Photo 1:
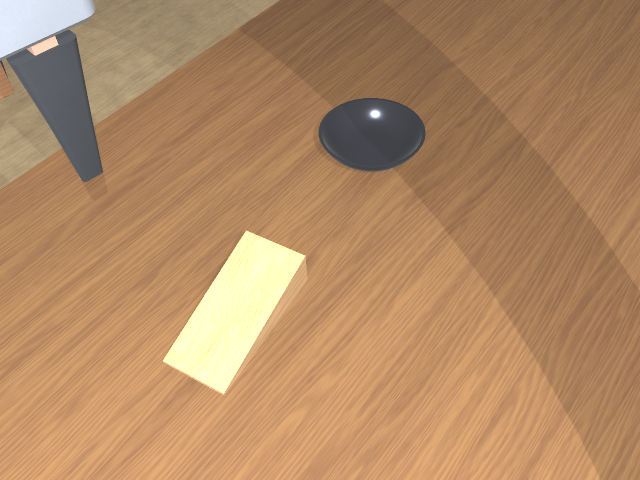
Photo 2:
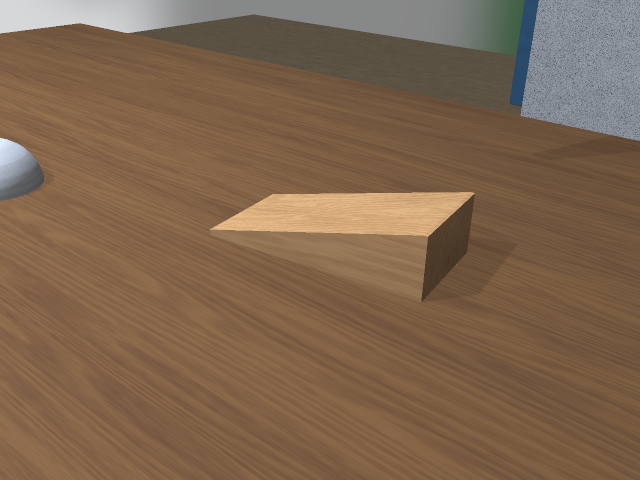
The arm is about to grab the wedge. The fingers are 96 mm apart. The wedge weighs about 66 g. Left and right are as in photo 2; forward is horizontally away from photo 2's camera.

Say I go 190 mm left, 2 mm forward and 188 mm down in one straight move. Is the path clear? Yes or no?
No
